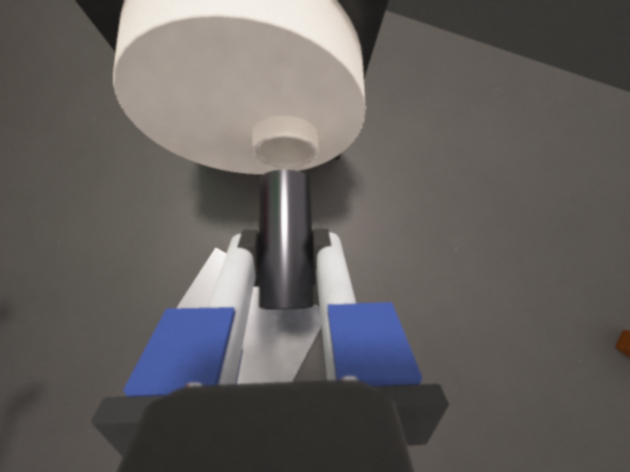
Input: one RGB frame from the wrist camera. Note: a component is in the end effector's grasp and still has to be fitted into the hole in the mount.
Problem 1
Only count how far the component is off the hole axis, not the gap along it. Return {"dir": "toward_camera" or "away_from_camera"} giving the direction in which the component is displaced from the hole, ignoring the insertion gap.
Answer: {"dir": "away_from_camera"}
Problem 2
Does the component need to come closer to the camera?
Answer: Yes.
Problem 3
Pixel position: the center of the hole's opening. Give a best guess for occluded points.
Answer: [285, 153]
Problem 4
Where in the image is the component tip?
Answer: [285, 180]
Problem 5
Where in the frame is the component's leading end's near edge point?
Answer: [285, 169]
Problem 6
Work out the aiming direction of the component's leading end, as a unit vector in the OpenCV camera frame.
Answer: [-0.02, -0.98, 0.19]
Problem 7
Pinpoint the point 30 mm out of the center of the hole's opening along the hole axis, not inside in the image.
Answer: [286, 207]
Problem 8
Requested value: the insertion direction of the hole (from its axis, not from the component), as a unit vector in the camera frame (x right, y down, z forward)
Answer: [-0.02, -0.98, 0.19]
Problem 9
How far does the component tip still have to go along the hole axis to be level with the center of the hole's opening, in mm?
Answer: 14.3 mm
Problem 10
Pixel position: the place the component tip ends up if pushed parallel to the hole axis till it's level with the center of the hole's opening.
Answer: [285, 155]
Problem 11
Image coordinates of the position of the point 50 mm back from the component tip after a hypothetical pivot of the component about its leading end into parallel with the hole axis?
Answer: [286, 275]
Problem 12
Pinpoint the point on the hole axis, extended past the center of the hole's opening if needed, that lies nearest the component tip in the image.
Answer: [285, 178]
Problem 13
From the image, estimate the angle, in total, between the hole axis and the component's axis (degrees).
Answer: 0°
